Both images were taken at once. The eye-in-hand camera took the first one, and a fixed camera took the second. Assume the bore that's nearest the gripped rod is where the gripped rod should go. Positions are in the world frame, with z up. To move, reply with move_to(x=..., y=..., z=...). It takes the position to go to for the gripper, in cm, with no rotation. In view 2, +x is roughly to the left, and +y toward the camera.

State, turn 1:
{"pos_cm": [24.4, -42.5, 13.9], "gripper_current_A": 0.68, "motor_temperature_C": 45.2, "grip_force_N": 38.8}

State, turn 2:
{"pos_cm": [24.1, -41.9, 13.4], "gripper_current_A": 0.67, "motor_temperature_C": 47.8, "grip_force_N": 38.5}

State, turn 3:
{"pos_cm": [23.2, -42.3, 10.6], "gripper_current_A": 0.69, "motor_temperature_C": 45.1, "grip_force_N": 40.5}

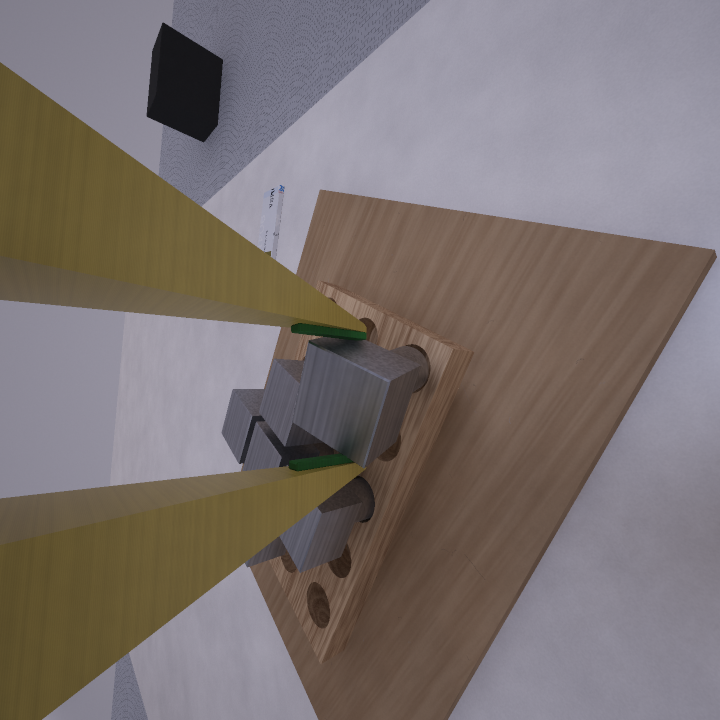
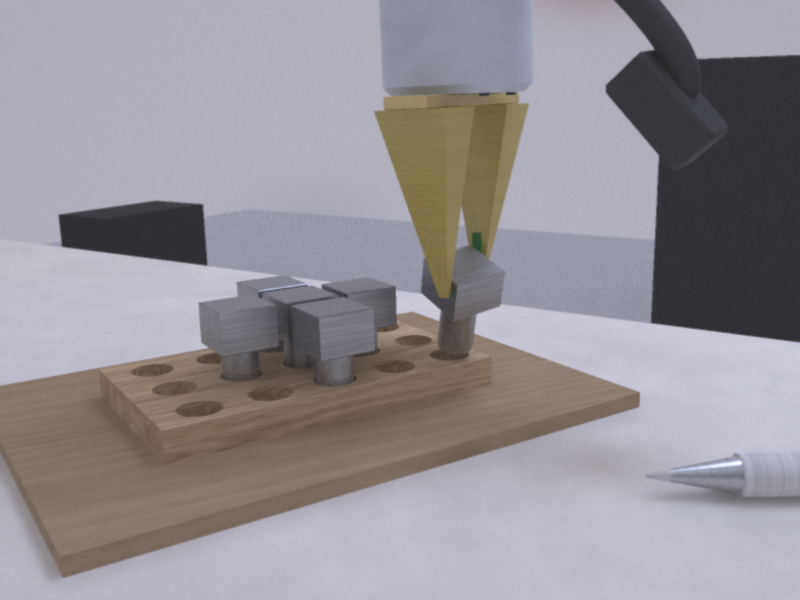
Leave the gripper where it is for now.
move_to(x=23.2, y=-42.3, z=10.6)
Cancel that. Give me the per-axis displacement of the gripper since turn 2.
[-0.9, -0.4, -2.8]
